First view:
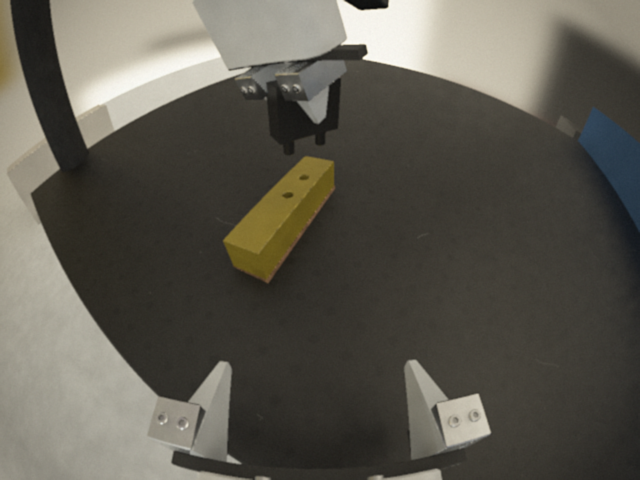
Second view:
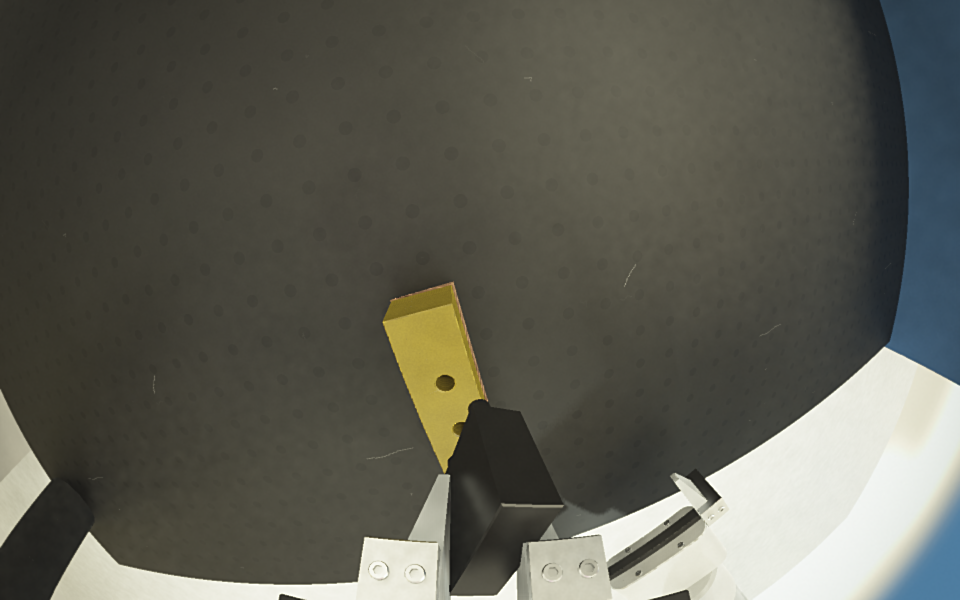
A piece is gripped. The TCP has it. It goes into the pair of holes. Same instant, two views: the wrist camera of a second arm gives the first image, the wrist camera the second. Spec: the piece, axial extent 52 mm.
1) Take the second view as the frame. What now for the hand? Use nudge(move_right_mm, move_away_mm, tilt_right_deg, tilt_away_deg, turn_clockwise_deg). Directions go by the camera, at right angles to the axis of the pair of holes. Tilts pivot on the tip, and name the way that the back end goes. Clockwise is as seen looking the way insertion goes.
nudge(-4.6, 8.2, -5, -1, -33)
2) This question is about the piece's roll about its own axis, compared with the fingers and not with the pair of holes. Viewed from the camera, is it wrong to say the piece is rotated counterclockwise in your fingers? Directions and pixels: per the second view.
Yes
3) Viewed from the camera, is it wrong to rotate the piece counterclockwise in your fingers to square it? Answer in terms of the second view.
No
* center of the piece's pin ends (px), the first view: (305, 148)
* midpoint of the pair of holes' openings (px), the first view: (296, 185)
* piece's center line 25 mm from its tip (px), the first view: (304, 116)
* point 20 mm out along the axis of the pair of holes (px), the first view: (293, 162)
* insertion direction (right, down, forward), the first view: [0.04, 0.69, 0.72]
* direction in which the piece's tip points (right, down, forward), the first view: [-0.02, 0.64, 0.77]
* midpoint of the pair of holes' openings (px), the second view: (453, 407)
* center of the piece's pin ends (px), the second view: (467, 435)
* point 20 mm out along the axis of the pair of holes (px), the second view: (455, 437)
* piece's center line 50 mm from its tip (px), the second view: (497, 554)
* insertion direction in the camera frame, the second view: [-0.10, -0.31, 0.95]
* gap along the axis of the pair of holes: 29.5 mm
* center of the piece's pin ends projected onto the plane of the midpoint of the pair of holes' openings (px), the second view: (463, 391)
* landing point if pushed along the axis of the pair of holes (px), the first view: (307, 182)
